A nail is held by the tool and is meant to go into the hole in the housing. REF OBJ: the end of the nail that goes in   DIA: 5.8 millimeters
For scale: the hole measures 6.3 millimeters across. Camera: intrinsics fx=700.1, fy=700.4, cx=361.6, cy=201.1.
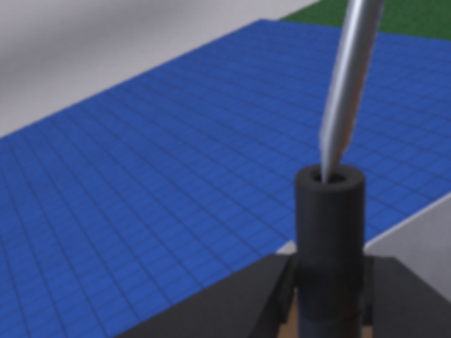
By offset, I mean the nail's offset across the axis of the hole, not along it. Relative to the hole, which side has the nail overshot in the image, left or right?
Left

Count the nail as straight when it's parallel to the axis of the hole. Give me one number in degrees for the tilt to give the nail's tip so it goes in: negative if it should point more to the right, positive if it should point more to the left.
-12°

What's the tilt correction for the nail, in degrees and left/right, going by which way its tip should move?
12° right

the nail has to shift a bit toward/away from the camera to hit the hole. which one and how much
away, 4.4 mm

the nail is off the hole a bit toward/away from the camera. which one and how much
toward, 4.4 mm
